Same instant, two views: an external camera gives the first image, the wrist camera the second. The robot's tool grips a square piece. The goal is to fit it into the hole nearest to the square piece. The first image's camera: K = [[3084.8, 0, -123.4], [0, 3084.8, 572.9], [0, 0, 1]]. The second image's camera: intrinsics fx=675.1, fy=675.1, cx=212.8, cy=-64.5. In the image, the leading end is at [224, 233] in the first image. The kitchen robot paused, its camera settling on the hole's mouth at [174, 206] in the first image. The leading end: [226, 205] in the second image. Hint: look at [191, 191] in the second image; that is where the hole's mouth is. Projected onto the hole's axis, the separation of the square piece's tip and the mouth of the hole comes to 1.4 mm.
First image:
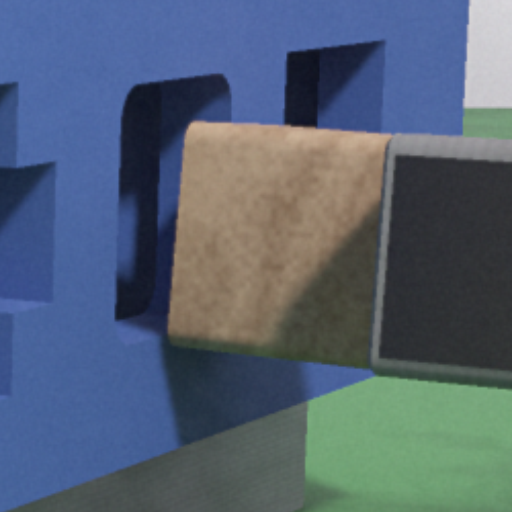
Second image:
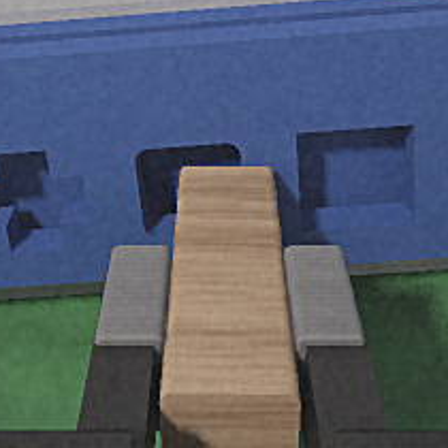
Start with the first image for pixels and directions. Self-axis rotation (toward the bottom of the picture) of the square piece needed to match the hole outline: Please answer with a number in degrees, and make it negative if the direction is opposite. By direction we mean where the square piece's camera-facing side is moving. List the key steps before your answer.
Across its leading end, its midline runs from [214, 342] to [234, 123]
Matched to the hole, that would run from [218, 341] to [230, 123]
So it's rolled about 5° toward the top of the picture
Answer: 5

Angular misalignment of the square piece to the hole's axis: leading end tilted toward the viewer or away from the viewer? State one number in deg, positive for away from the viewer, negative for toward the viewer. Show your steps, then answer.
If it were straight, the square piece would be seen about 66° from end-on
It's seen about 65° from end-on
Its back end leans 66 - 65 = 1° toward the viewer, so its leading end points away from the viewer
Answer: 1

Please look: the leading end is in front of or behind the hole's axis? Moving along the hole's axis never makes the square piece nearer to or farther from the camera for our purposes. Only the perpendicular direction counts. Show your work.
The first image: leading end at [224, 233], hole at [174, 206]
The second image: leading end at [226, 205], hole at [191, 191]
Let g be the gap along the axis, d the offset away from the first image's camera, and s the offset downward in the first image
s ≈ 1.8 mm
In the first image it looks 4.2 mm out along the axis: 0.9 g + 0.43 d = 4.2
In the second image it looks 7.1 mm across the axis (right is positive): 1.0 d + 0.01 s = 7.1
Solving: g = 1.3 mm, d = 7.1 mm
Answer: Behind

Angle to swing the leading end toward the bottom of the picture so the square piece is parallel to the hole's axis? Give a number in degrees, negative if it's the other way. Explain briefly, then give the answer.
Leading end at [224, 233]
10 mm back along its center line: [335, 244]
If it were straight, that would be at [336, 242]
The difference has a component of 2.3 px toward the bottom of the picture
At about 12.41 px/mm, that's 2.3 / 12.41 = 0.2 mm
Its back end leans asin(0.2 / 10) = 1° that way, so its leading end points toward the top of the picture
Answer: 1

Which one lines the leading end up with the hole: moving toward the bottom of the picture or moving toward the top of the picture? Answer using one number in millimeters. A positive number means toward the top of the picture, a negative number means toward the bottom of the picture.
1.8

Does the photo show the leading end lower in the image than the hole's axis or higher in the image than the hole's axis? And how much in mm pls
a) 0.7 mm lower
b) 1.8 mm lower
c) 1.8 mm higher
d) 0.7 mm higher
b

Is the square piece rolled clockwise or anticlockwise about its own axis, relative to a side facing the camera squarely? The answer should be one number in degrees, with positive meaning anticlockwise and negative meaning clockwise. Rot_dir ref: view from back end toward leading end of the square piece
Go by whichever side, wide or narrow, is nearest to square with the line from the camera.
3
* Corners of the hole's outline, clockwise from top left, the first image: [121, 86], [233, 71], [223, 317], [113, 349]
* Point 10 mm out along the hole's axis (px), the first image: [289, 215]
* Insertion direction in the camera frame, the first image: [-0.86, -0.13, 0.50]
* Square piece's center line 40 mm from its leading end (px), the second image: [229, 401]
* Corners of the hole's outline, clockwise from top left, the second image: [133, 150], [239, 142], [247, 230], [145, 238]
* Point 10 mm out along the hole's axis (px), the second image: [189, 226]
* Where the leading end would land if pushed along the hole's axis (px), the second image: [226, 200]
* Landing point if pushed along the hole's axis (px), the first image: [209, 232]
